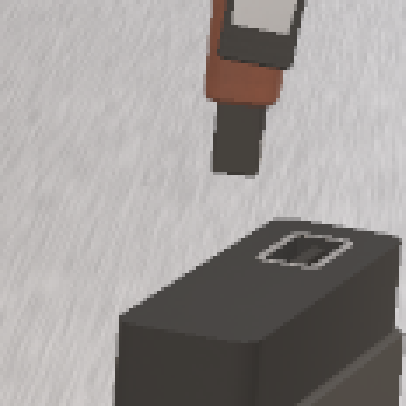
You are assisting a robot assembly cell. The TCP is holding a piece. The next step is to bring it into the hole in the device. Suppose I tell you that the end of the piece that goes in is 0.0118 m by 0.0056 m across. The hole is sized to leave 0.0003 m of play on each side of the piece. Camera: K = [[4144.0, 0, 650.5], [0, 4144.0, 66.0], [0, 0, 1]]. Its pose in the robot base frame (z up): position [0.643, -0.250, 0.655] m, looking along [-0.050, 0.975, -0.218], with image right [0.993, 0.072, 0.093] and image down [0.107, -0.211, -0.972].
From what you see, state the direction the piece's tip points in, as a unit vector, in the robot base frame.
[-0.01, -0.06, -1.00]
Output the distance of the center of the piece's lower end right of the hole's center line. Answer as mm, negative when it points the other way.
-8.9
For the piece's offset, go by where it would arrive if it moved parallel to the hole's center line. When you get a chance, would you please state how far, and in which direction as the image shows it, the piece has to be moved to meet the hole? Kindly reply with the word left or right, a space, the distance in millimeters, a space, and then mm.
right 8.9 mm
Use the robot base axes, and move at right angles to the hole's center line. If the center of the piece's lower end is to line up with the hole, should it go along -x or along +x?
+x
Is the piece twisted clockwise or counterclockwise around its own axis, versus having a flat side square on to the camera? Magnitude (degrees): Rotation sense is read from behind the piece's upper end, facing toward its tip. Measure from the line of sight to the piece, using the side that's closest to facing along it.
Clockwise, 2 deg
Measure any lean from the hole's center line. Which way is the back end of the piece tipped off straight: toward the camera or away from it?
The back end is tipped away from the camera.
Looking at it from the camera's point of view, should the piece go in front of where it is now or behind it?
front
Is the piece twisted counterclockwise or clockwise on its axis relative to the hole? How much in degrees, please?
Counterclockwise, 17 deg
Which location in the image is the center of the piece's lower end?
x=236, y=165
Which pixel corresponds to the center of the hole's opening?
x=305, y=250
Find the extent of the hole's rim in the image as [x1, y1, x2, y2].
[262, 234, 348, 266]
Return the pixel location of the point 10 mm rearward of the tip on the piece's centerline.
x=244, y=83
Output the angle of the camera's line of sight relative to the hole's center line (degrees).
75 deg
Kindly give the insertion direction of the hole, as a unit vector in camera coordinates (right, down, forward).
[-0.09, 0.97, 0.22]
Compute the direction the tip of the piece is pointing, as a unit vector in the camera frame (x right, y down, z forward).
[-0.11, 0.98, 0.16]
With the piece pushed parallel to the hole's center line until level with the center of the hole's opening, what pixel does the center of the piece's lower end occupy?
x=232, y=218
